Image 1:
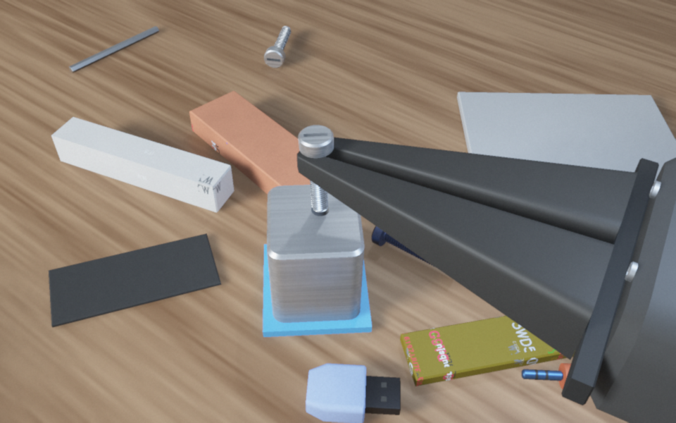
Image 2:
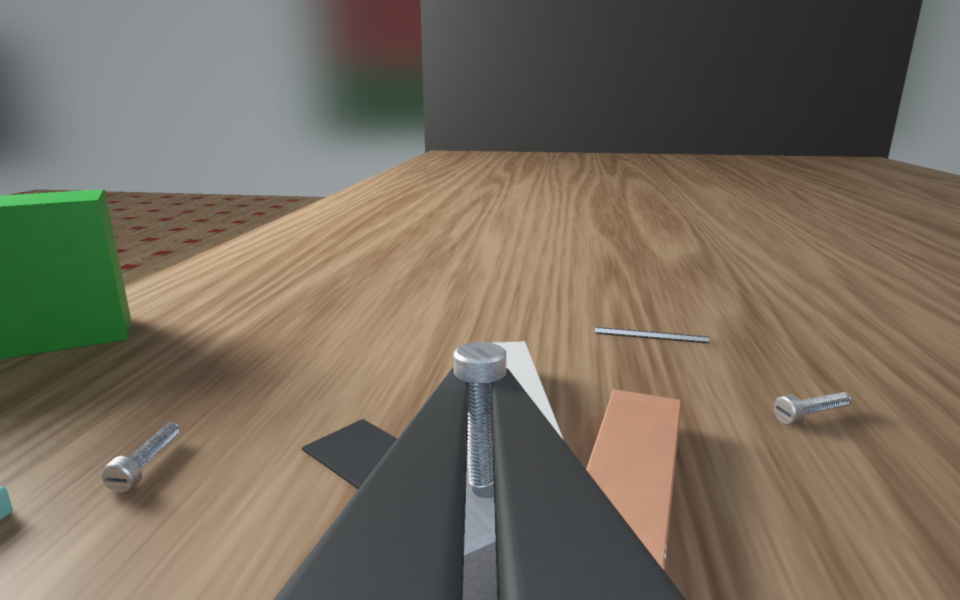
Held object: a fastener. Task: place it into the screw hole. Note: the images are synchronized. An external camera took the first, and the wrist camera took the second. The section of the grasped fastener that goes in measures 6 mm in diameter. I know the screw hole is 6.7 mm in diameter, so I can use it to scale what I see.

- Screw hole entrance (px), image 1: (320, 209)
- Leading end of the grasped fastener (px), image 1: (320, 206)
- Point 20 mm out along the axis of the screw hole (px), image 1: (320, 167)
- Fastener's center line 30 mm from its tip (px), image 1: (316, 140)
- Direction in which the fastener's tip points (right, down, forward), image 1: [0.03, 0.71, 0.70]
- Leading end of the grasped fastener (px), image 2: (481, 480)
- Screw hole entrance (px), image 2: (486, 488)
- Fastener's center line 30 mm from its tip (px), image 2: (480, 360)
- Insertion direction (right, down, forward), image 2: [0.00, 0.94, 0.33]
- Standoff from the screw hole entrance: 2.7 mm
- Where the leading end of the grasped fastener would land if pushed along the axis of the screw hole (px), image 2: (481, 490)
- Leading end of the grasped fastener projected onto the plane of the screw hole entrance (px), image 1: (320, 212)
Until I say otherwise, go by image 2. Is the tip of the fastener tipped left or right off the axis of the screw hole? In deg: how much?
0°
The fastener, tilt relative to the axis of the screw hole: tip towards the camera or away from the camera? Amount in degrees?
Towards, 2°
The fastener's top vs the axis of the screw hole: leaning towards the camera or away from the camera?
Away
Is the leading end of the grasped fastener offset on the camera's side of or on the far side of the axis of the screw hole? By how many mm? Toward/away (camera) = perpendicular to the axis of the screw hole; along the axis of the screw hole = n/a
Camera's side, 0.6 mm
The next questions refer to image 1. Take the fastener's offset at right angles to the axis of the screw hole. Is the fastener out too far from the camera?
No
